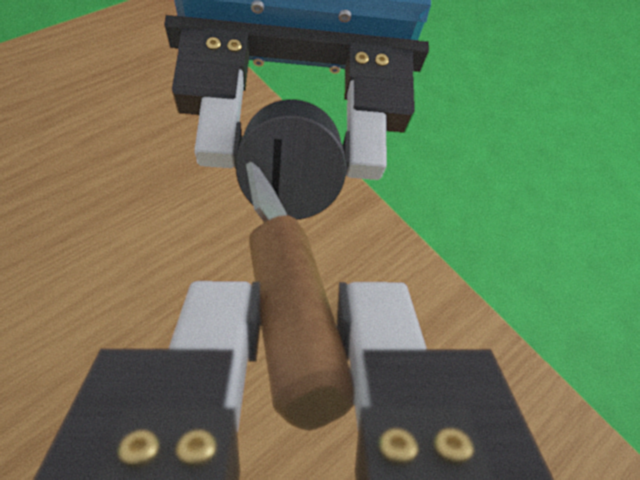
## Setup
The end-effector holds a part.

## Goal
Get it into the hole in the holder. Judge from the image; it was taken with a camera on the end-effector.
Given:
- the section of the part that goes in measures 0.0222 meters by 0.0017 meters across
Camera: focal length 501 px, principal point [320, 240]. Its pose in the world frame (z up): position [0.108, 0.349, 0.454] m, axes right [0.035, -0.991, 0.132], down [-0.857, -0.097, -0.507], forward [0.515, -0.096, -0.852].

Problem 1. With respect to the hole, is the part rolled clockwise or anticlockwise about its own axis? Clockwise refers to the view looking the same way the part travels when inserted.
anticlockwise
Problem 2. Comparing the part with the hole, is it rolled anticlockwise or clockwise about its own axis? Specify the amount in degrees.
anticlockwise, 34 degrees
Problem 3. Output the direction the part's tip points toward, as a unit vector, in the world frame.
[0.88, 0.17, -0.43]
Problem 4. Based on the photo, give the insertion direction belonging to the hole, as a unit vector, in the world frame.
[0.86, 0.00, -0.50]
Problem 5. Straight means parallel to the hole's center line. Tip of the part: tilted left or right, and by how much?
Left by 10°
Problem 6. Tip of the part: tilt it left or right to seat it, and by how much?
Right by 10°
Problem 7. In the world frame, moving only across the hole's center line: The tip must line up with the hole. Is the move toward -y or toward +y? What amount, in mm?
-y, 3.7 mm
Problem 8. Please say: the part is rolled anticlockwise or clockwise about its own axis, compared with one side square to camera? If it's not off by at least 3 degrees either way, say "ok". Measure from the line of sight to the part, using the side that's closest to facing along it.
anticlockwise
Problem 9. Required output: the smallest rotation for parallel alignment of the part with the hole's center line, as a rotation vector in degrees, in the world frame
[-5, 4, -9]
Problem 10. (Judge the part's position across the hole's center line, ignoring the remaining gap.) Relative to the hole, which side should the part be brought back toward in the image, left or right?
Right
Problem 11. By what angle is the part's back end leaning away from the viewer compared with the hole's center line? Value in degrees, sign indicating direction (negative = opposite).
4
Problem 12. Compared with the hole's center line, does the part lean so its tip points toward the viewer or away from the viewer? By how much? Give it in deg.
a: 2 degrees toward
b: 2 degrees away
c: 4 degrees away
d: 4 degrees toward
d
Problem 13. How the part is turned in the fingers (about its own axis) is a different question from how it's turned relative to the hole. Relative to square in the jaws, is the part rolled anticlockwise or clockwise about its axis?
anticlockwise
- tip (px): [264, 178]
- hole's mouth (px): [276, 170]
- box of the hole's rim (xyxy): [270, 138, 282, 201]
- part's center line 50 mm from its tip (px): [285, 267]
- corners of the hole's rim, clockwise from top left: [274, 138], [282, 139], [278, 201], [270, 200]
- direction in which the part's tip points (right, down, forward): [-0.20, -0.55, 0.81]
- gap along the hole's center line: 7.9 mm
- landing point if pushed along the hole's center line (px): [265, 169]
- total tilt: 11 degrees
